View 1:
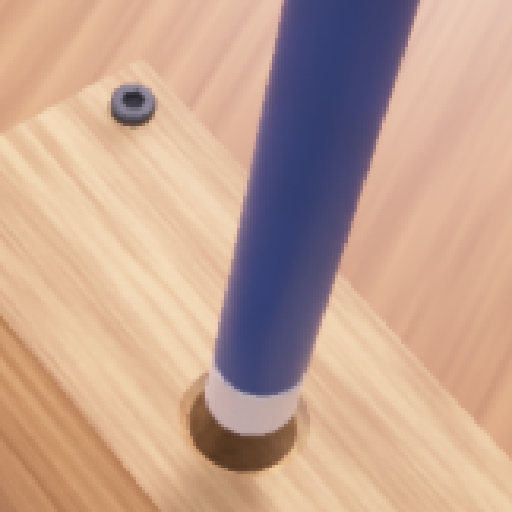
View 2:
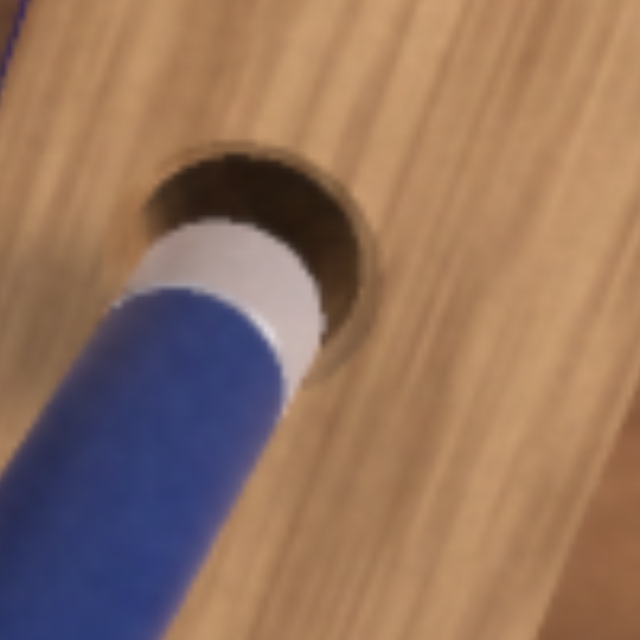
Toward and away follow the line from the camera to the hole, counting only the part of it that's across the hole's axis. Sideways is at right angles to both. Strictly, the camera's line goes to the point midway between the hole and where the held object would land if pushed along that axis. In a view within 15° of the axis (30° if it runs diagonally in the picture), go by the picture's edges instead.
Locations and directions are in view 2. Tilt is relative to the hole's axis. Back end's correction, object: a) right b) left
a
